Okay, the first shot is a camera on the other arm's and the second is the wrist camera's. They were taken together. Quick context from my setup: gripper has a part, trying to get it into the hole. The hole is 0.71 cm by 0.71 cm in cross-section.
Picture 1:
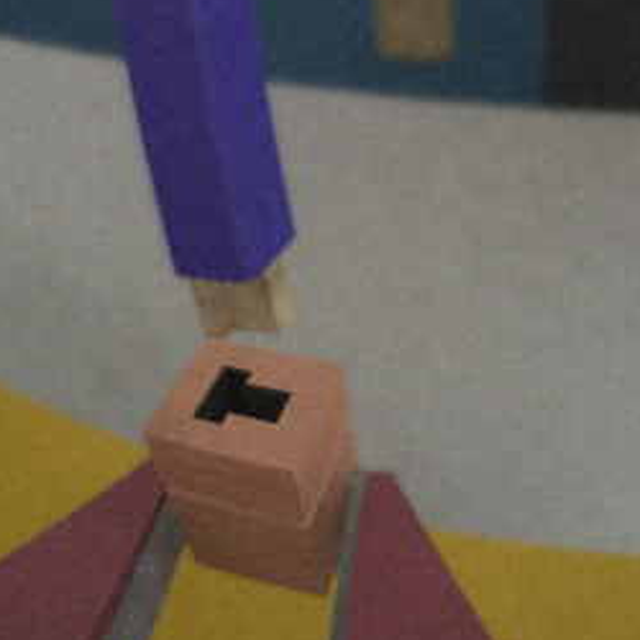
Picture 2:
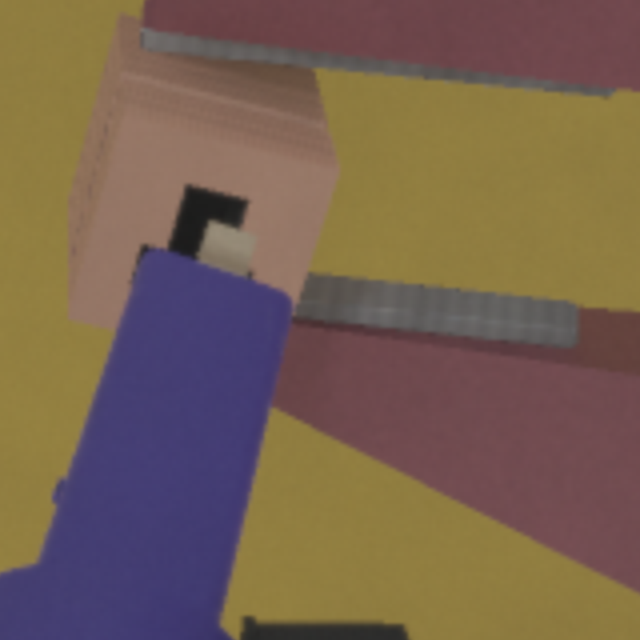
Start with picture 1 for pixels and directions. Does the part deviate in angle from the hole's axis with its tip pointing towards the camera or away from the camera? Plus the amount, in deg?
towards, 12°
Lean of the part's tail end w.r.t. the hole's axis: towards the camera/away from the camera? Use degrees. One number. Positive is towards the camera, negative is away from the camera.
-12
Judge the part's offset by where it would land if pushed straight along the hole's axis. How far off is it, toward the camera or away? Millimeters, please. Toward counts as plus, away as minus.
+1 mm
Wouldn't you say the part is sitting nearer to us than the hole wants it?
Yes
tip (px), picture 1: (254,323)
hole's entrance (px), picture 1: (245,399)
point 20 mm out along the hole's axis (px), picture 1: (208,226)
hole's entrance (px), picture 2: (201,245)
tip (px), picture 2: (218,269)
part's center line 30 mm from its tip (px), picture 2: (139,544)
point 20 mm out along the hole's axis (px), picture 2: (216,373)
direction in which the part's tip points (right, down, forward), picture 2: [0.18, -0.57, 0.81]
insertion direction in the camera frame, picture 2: [0.00, -0.48, 0.88]
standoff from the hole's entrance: 10 mm
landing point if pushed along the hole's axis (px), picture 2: (211,209)
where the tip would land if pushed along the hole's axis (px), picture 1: (271,404)
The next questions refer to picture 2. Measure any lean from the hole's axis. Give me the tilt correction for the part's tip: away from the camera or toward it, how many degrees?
Away from the camera, 5°
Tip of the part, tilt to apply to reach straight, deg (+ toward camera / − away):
-5°
